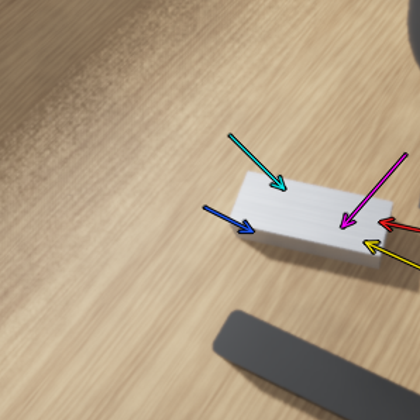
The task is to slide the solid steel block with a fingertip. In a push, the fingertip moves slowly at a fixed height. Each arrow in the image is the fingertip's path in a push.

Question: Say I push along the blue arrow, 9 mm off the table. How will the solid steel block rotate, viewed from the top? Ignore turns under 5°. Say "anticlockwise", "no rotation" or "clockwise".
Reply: anticlockwise
